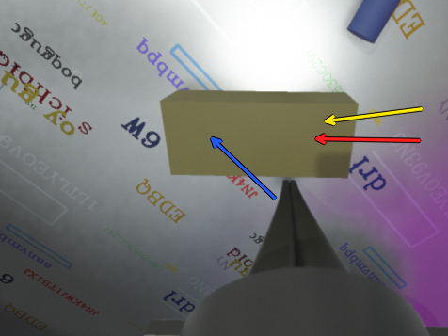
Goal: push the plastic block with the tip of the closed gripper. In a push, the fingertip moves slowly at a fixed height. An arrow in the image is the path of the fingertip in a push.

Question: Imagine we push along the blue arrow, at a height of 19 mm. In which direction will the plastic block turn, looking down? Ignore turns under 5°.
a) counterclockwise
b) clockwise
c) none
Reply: b
